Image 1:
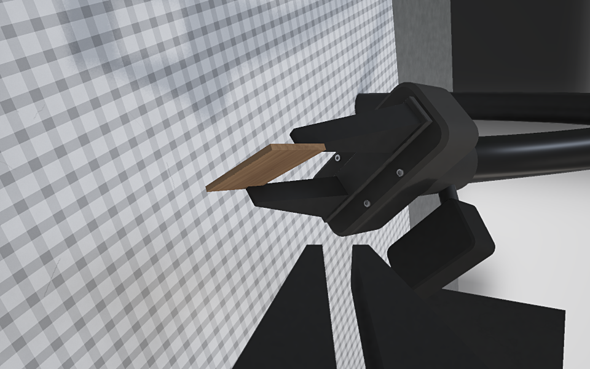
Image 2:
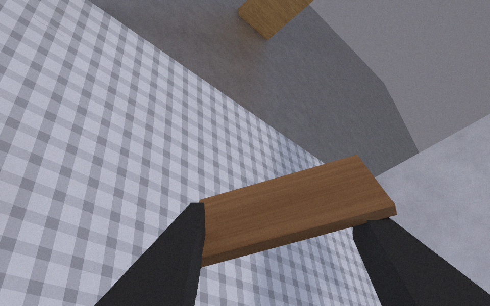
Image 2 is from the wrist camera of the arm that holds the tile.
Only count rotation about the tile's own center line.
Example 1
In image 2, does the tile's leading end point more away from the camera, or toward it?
away

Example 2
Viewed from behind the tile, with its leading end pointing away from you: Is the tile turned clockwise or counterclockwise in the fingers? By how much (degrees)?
counterclockwise, 17°

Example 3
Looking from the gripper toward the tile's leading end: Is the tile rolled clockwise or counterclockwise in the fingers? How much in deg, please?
counterclockwise, 17°
